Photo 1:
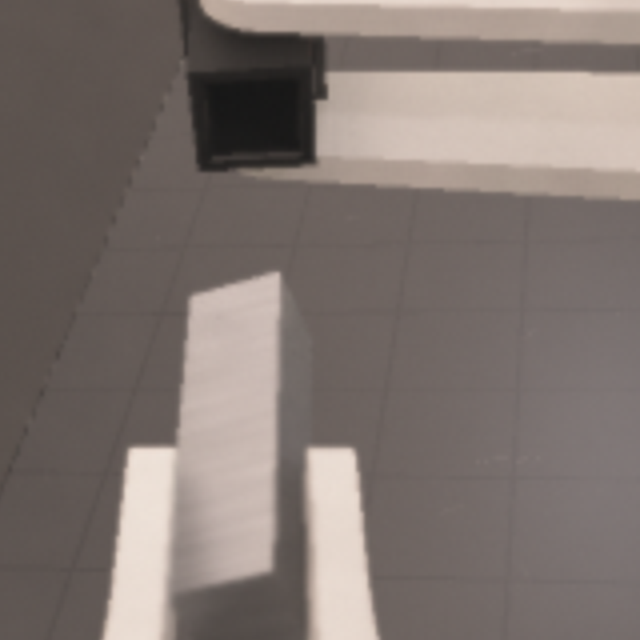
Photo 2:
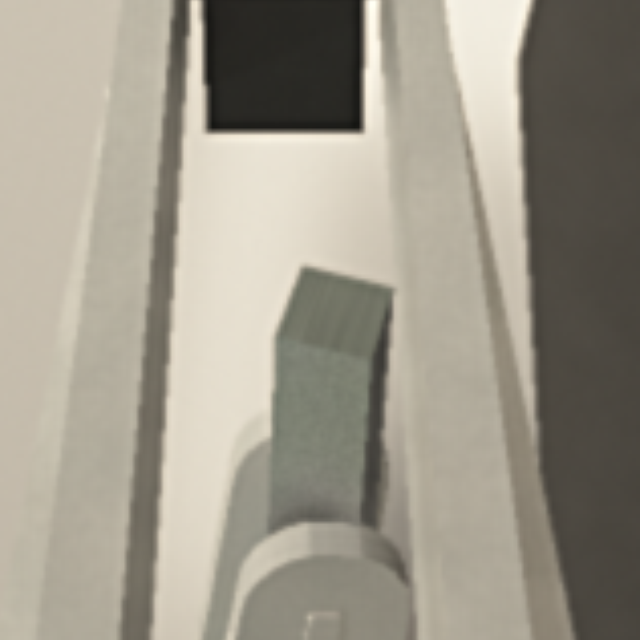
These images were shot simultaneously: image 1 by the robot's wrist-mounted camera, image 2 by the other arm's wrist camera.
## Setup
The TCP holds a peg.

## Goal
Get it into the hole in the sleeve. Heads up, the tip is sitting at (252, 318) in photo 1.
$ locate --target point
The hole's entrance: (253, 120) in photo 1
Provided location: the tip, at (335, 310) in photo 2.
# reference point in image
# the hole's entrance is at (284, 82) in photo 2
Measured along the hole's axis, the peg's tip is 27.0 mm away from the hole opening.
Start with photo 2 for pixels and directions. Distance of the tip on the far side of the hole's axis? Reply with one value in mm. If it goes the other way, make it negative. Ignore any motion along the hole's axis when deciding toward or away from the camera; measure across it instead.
0.3
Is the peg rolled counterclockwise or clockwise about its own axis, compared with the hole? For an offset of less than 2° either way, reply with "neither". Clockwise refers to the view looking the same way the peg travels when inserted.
Counterclockwise
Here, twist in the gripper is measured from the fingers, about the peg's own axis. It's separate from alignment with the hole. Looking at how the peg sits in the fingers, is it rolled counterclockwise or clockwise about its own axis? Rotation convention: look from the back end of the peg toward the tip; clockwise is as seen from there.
Counterclockwise
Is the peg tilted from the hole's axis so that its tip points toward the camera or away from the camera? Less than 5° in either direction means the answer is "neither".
neither
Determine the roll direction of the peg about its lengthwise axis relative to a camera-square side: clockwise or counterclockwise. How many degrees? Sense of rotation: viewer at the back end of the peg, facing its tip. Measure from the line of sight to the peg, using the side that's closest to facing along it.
Counterclockwise, 13°
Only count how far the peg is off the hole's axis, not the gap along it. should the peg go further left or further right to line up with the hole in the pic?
further left
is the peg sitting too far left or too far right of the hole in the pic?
too far right
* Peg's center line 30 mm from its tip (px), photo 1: (241, 548)
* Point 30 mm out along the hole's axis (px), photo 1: (250, 302)
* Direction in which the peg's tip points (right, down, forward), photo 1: [0.04, -0.63, 0.78]
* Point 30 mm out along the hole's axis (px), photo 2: (286, 335)
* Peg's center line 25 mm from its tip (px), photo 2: (325, 491)
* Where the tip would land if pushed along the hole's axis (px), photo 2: (337, 80)
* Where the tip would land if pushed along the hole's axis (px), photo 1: (254, 154)
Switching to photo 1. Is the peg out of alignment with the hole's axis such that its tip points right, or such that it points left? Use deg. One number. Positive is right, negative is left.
1
